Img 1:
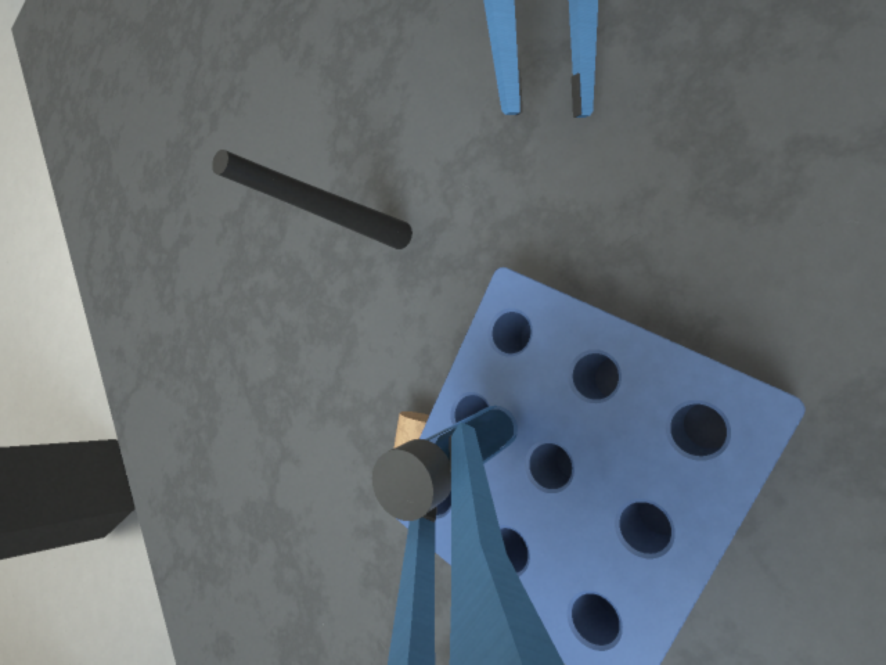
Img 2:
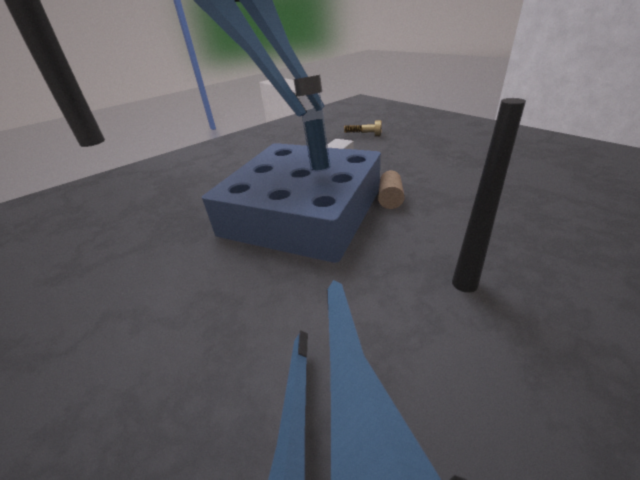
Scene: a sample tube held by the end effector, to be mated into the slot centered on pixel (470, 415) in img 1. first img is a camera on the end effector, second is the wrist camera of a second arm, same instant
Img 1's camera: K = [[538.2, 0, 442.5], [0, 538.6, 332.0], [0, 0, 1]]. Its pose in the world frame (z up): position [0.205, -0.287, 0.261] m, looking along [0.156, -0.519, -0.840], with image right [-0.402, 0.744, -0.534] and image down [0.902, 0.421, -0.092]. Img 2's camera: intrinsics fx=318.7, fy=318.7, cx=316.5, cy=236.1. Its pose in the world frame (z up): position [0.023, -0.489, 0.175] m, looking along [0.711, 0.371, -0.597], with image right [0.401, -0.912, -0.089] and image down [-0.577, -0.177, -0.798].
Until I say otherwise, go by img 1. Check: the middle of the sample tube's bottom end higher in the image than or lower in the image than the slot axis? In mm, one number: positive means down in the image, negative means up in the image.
5.8

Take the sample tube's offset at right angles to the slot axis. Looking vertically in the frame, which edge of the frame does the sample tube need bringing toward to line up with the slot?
The top edge

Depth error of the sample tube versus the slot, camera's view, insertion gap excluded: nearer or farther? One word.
nearer

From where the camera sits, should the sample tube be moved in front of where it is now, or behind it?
behind

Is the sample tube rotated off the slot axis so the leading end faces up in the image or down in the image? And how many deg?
Up, 11°

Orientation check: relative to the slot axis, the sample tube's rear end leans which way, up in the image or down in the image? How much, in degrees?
Down, 11°

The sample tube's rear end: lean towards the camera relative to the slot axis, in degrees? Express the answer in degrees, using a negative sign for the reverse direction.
2

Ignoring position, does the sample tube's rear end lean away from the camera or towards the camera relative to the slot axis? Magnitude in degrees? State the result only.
Towards, 2°

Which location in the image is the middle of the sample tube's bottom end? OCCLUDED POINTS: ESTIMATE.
x=498, y=426

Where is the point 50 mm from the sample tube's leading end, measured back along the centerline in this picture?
x=442, y=460

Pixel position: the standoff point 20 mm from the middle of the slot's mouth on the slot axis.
x=448, y=417

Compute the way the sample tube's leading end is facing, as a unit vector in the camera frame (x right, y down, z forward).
[0.48, -0.09, 0.87]

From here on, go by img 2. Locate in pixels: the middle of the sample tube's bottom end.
x=320, y=168

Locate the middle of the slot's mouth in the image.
x=341, y=177

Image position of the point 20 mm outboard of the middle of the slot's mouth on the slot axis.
x=341, y=156

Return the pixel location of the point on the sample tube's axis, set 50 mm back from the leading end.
x=312, y=111

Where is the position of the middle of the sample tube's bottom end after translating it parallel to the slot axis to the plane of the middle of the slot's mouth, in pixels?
x=321, y=177

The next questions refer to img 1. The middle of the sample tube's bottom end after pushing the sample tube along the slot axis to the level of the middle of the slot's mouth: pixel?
x=507, y=425
